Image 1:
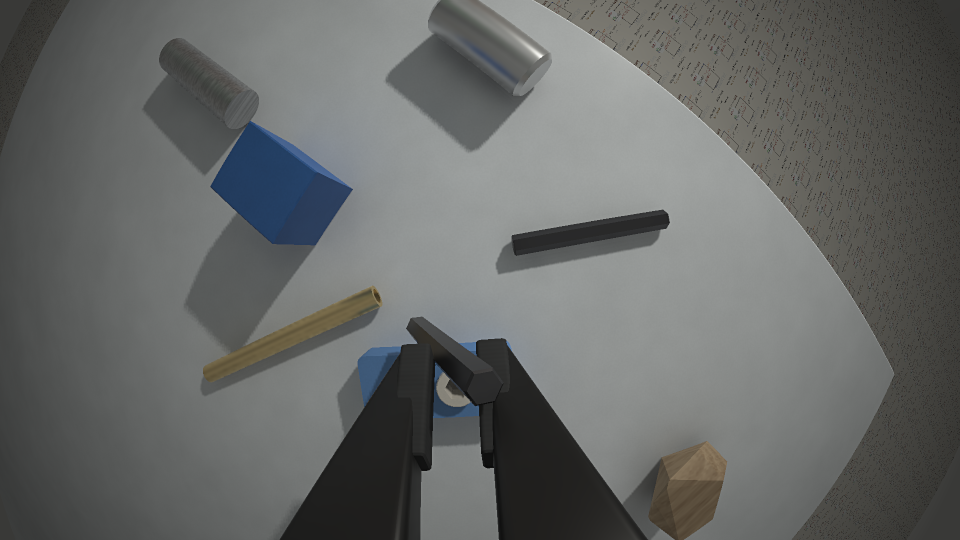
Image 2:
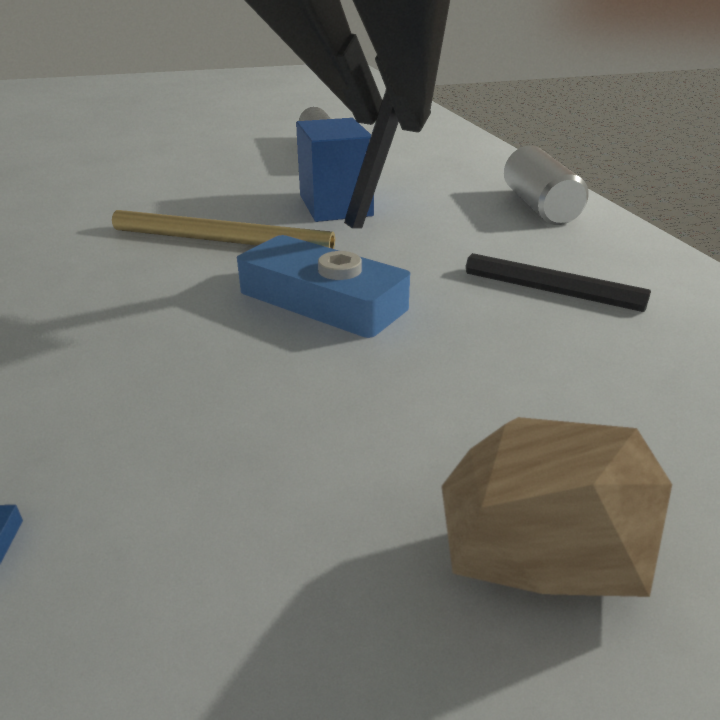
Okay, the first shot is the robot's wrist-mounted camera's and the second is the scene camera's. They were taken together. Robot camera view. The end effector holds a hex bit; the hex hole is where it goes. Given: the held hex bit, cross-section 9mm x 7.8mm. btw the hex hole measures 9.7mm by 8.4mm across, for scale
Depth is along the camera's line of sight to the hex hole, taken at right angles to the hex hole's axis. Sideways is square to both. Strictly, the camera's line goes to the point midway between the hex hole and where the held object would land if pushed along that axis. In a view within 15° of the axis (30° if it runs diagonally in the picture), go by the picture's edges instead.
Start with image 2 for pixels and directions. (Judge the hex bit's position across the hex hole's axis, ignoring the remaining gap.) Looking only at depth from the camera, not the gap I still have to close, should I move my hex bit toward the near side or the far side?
Toward the near side.
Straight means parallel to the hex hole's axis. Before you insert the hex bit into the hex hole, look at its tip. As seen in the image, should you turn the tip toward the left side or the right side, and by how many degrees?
The right side, 16 degrees
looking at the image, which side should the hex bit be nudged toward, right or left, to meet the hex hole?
left
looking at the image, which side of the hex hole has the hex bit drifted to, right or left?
right
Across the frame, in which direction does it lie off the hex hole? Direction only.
right
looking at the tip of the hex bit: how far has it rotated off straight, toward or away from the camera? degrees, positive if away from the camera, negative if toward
+13°
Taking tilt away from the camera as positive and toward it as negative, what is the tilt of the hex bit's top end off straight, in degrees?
-13°
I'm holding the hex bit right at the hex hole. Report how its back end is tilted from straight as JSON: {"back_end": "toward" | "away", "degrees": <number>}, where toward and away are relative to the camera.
{"back_end": "toward", "degrees": 13}
